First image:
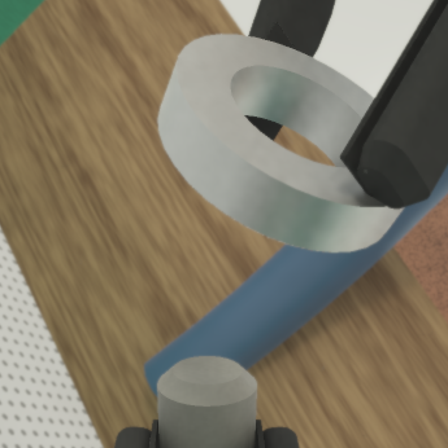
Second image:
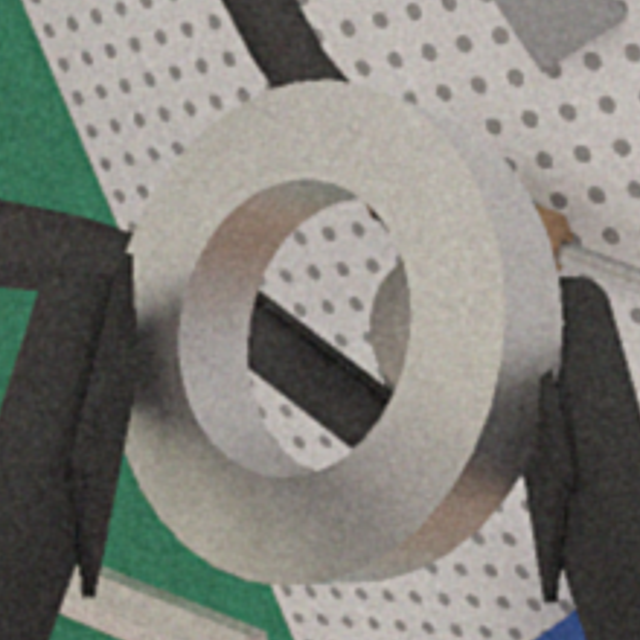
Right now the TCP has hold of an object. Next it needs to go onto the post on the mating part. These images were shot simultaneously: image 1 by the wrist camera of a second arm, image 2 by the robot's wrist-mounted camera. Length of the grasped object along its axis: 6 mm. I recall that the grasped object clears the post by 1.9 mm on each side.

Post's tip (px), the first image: (207, 369)
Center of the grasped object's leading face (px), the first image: (278, 162)
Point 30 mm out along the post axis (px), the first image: (208, 122)
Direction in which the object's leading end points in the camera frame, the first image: [-0.36, 0.58, 0.73]
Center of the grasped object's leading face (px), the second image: (354, 336)
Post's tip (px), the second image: (452, 320)
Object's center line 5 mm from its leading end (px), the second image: (302, 327)
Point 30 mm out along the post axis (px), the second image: (450, 231)
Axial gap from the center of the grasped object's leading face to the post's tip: 26.0 mm
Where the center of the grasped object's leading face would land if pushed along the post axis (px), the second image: (377, 392)
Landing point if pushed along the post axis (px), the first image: (268, 373)
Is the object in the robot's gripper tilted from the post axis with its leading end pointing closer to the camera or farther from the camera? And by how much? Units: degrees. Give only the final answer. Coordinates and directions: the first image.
Farther, 25 degrees
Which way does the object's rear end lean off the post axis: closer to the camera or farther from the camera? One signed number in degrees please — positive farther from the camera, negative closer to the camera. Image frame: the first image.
-25
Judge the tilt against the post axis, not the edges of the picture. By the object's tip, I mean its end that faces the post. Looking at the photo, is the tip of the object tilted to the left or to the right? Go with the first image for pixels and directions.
To the left.
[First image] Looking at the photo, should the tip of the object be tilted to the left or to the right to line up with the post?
To the right.
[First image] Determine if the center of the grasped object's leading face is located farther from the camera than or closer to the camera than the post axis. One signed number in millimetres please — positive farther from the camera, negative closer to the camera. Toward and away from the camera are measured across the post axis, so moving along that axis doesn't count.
-0.8
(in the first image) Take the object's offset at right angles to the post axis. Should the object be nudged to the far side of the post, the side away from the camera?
Yes
